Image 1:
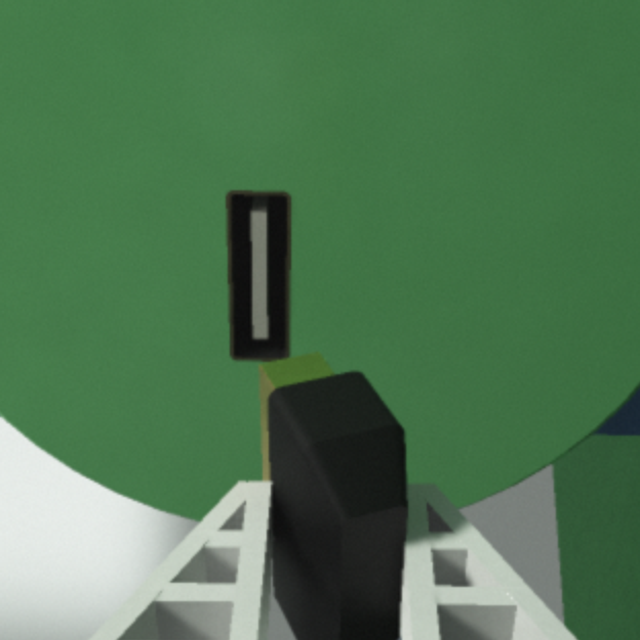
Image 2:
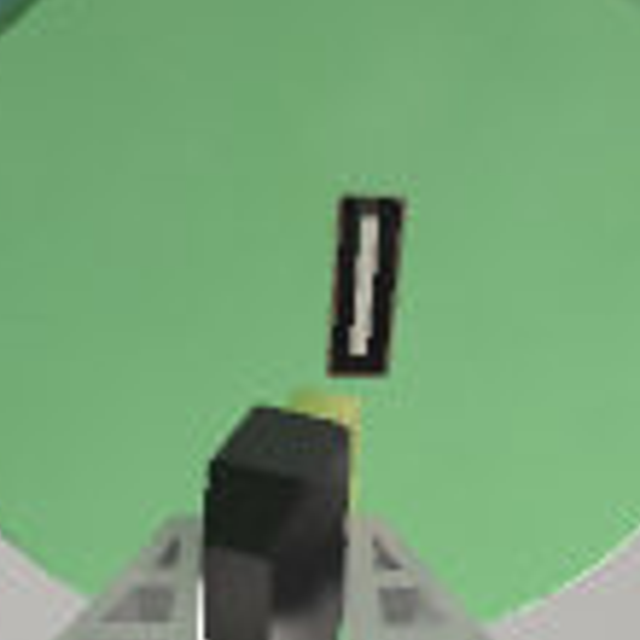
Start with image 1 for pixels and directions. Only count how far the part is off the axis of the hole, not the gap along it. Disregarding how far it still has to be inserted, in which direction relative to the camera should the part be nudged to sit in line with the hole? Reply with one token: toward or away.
away
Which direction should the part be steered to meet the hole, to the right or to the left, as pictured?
It should be steered to the left.
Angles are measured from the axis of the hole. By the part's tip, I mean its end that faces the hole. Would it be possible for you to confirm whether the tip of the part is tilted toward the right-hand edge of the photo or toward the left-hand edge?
It is tilted toward the left-hand edge.
